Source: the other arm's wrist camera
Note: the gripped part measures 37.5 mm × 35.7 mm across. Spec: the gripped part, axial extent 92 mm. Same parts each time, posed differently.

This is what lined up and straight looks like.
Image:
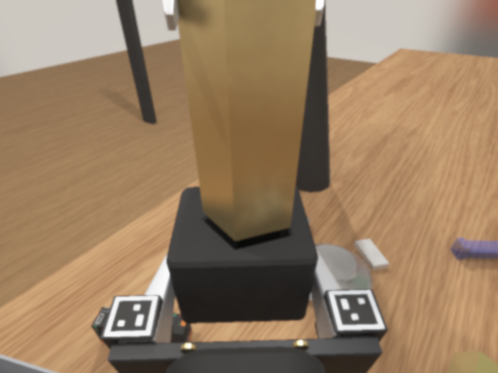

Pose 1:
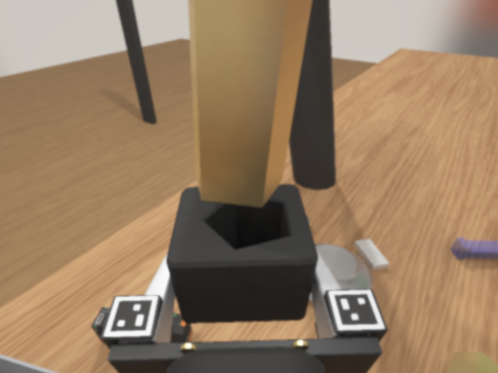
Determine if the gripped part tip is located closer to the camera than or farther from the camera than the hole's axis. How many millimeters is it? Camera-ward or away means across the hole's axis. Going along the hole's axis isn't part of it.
farther, 5.1 mm
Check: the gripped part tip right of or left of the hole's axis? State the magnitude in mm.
left, 5.1 mm

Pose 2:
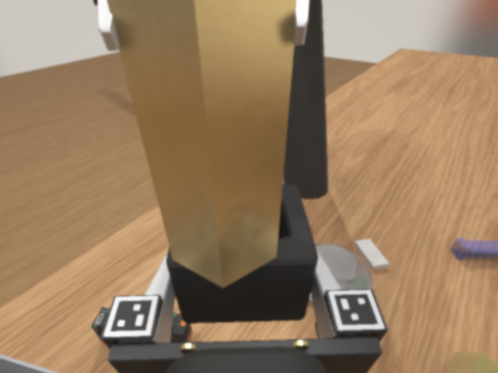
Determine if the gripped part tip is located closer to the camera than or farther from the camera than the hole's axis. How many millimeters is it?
closer, 21.2 mm
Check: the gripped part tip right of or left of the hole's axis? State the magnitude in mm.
left, 10.3 mm

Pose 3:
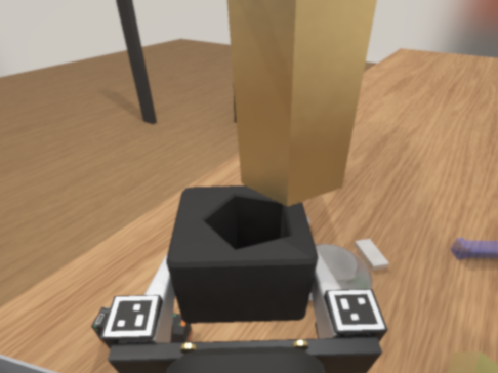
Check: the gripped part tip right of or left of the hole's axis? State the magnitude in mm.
right, 16.4 mm
